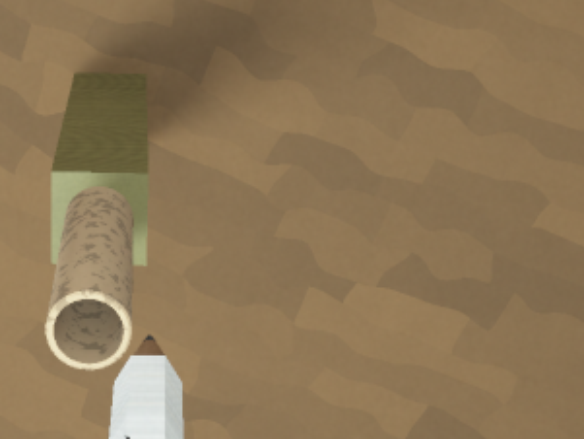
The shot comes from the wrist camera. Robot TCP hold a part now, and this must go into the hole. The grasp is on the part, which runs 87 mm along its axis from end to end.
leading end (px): [149, 337]
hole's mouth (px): [88, 331]
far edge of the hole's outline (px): [87, 363]
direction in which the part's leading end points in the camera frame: [0.02, -0.41, 0.91]
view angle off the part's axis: 23°
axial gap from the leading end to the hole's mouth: 4.9 mm
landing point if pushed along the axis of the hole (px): [149, 325]

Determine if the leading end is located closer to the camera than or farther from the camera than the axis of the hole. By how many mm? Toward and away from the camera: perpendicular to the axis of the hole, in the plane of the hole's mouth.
1.5 mm closer

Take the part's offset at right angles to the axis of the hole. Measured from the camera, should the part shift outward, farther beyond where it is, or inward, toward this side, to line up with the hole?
Outward
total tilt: 1°
